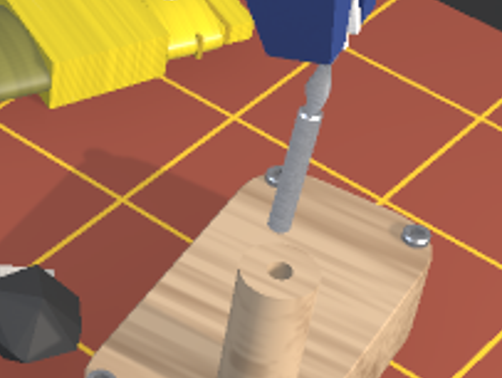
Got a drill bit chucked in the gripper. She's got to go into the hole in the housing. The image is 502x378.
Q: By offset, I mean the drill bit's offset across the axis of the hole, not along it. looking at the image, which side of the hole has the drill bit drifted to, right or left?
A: left
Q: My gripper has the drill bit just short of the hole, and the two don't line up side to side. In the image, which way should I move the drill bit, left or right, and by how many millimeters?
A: Right, 1.8 mm
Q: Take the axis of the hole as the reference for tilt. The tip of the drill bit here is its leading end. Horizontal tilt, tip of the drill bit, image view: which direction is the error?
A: Left
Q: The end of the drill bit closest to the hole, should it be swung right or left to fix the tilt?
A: It should be swung right.
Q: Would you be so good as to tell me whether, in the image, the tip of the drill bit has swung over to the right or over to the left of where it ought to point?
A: It has swung 3° over to the left.
